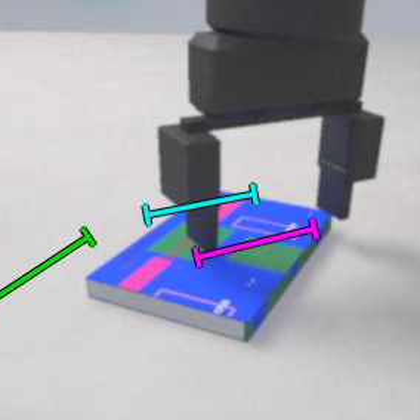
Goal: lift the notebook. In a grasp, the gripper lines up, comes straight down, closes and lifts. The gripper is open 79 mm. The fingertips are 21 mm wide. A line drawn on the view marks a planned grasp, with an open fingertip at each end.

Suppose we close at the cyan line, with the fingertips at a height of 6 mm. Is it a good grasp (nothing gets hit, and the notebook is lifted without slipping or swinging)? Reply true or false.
false
